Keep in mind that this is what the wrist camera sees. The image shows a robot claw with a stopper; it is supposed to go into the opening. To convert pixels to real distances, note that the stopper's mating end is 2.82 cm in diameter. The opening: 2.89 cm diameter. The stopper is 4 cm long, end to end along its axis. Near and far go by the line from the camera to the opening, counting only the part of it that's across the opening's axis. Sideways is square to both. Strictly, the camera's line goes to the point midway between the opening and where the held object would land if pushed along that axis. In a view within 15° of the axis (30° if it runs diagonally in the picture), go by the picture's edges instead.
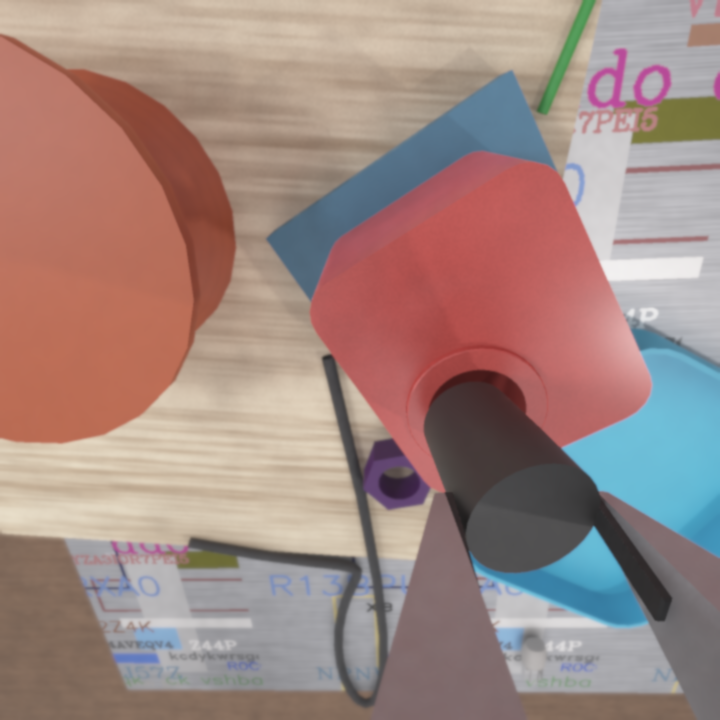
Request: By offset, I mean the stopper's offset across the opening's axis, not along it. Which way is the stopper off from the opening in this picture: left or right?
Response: left
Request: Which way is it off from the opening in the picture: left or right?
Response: Left
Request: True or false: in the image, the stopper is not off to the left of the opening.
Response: False
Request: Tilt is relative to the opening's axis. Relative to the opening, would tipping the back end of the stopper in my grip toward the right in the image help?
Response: No
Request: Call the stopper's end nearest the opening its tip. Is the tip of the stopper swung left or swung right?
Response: It's swung left.
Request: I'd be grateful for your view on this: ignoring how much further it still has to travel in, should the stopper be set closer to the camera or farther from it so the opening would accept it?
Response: farther
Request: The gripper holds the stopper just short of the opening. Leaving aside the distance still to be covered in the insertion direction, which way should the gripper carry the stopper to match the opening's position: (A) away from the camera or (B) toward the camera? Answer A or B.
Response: A
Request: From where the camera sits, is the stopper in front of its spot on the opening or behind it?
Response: in front
